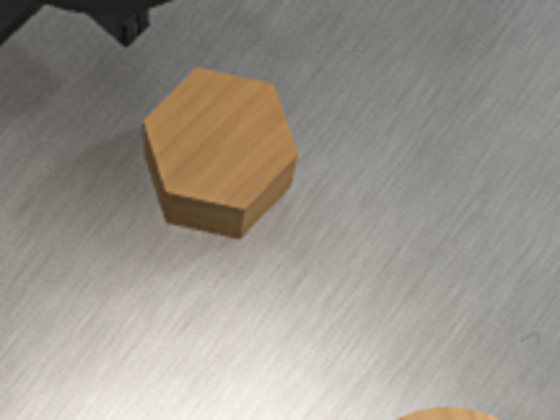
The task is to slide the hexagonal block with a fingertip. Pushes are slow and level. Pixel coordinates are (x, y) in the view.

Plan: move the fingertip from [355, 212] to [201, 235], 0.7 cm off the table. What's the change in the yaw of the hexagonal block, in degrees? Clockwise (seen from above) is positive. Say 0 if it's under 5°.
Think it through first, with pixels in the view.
In the view, it goes mostly left.
The center of mass is at [218, 154]. Projected to the push's height, it's at [217, 163].
The push's line passes below the center of mass.
Pushing left, below the center of mass, turns it clockwise.
Answer: 29
